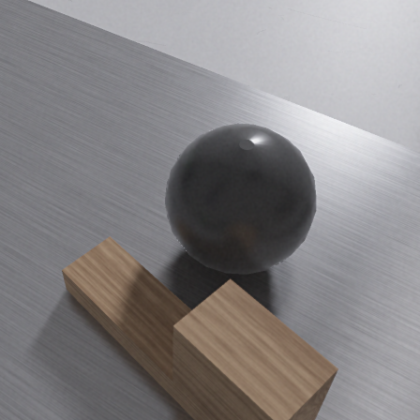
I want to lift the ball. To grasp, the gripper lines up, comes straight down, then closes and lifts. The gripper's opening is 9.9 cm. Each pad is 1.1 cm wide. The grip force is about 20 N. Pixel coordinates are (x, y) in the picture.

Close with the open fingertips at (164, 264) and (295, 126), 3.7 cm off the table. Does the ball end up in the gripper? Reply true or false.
true
